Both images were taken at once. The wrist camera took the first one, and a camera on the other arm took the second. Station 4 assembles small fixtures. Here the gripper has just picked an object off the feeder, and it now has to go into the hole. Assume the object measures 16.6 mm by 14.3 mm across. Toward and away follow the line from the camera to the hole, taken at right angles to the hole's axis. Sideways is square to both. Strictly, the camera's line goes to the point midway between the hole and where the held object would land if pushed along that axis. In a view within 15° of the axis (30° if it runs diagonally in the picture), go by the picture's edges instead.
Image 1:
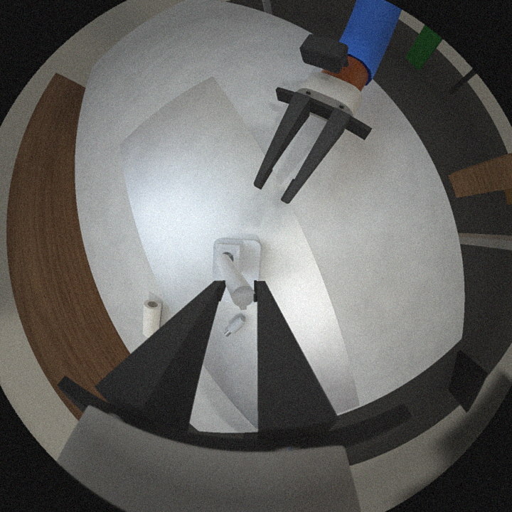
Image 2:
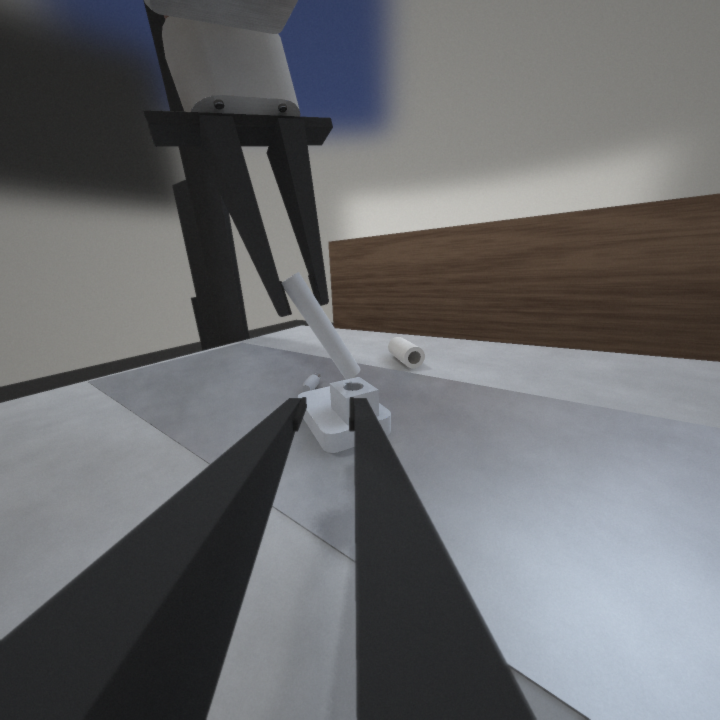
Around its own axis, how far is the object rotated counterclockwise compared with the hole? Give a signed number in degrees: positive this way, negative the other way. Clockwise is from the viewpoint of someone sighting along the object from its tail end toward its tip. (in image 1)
3
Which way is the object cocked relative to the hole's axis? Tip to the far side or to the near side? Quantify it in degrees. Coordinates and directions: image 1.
24° to the far side
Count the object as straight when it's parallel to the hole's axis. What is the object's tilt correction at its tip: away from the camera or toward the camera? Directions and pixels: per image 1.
The tip needs 24° toward the camera.
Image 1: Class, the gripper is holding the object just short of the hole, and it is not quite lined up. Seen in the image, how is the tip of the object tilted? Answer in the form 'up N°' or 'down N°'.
up 17°
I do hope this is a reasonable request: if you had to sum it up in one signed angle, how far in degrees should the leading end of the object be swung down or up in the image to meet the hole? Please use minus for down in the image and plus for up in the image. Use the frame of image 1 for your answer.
-17°
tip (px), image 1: (223, 260)
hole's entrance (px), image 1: (226, 259)
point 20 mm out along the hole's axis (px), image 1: (220, 261)
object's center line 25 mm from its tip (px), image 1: (227, 267)
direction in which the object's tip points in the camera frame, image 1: [-0.31, -0.24, 0.92]
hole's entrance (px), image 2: (353, 386)
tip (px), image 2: (352, 373)
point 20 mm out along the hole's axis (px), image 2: (352, 362)
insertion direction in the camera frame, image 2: [0.04, 0.95, 0.31]
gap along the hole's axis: 11.2 mm
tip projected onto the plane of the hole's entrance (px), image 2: (353, 386)
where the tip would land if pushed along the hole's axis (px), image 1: (226, 259)
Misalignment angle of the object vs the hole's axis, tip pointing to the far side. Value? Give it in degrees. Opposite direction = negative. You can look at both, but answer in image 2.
8
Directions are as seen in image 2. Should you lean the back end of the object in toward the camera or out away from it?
away
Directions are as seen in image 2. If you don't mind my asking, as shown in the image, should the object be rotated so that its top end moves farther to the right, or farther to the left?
Its top end should move 28° farther to the right.
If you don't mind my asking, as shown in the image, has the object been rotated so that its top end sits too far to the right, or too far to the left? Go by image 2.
Its top end sits 28° too far to the left.
